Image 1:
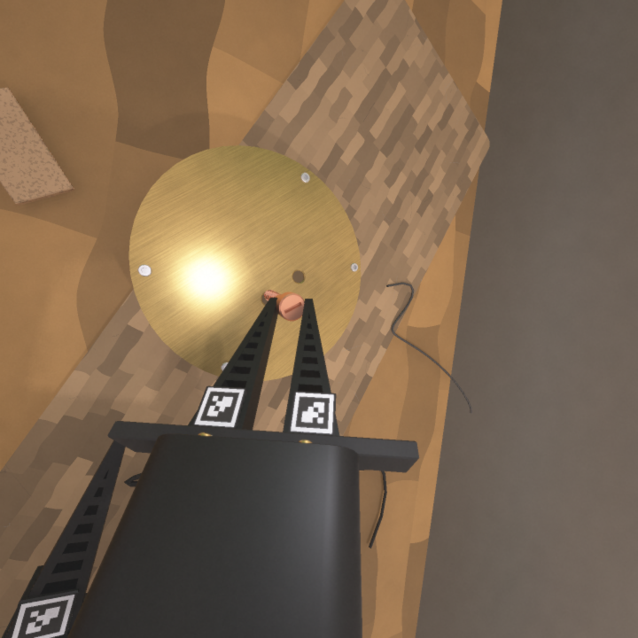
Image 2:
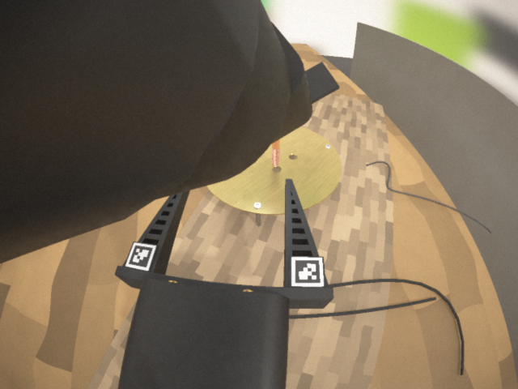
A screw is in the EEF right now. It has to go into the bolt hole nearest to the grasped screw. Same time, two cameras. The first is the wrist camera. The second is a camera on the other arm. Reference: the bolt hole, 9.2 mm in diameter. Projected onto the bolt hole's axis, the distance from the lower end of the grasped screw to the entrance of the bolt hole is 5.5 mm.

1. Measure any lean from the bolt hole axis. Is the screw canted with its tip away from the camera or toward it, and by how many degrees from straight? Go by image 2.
Tip away from the camera, 8°
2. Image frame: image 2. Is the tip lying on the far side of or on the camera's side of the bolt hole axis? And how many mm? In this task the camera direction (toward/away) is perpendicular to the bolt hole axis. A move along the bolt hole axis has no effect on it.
2.4 mm to the far side
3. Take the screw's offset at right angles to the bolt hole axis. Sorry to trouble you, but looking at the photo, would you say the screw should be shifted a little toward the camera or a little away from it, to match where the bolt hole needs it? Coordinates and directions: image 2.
toward
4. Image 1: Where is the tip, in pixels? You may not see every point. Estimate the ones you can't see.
x=269, y=295
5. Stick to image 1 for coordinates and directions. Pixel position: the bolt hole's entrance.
x=268, y=298
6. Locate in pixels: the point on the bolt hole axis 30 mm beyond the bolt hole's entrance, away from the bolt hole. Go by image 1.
x=282, y=299
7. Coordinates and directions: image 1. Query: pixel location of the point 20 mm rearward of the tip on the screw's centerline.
x=277, y=299
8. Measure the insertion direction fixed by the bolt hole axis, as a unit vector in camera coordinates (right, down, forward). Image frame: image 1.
[-0.45, -0.07, 0.89]
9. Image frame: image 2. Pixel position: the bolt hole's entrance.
x=276, y=168
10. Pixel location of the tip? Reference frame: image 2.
x=275, y=163
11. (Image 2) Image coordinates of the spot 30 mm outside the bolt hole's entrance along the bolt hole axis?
x=277, y=146
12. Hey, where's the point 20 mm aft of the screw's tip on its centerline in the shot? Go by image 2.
x=275, y=150
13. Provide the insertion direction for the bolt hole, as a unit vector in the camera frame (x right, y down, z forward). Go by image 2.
[0.03, 0.67, 0.74]
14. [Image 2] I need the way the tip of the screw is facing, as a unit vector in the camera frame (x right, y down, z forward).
[0.04, 0.55, 0.83]
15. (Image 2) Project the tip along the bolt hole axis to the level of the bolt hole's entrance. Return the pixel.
x=275, y=167
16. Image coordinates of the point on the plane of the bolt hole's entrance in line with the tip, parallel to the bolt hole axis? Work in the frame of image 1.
x=267, y=295
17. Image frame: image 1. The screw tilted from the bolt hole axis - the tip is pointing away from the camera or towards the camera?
Away
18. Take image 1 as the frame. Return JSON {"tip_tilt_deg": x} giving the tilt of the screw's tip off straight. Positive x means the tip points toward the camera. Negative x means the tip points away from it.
{"tip_tilt_deg": -2}
